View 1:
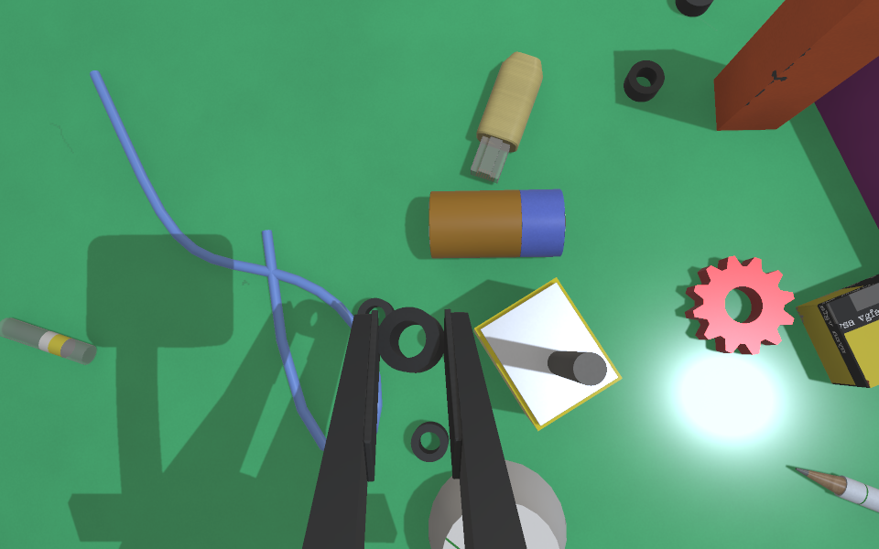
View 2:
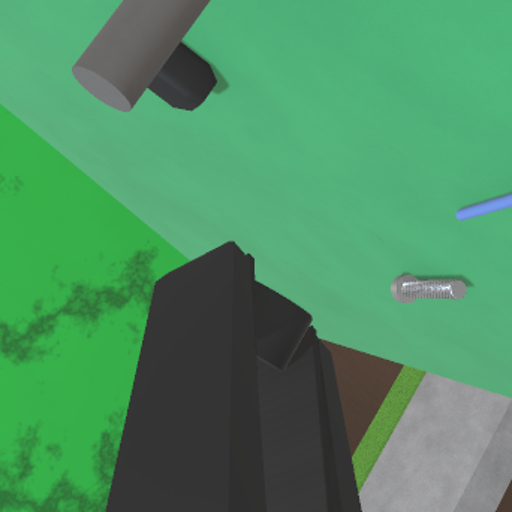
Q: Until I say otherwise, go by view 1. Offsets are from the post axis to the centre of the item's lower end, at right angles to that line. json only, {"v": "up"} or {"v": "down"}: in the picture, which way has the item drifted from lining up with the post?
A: {"v": "up"}
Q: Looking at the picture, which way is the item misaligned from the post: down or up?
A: Up
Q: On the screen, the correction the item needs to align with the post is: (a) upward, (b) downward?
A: (b) downward
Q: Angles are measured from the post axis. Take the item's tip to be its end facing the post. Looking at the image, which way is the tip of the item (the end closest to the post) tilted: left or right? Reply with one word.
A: right
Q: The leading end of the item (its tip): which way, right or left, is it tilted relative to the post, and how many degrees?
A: Right, 7°
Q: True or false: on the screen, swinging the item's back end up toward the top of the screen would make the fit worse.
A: True
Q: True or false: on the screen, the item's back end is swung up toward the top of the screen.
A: True
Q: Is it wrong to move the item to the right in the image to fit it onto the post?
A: No
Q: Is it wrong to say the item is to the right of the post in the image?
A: Yes
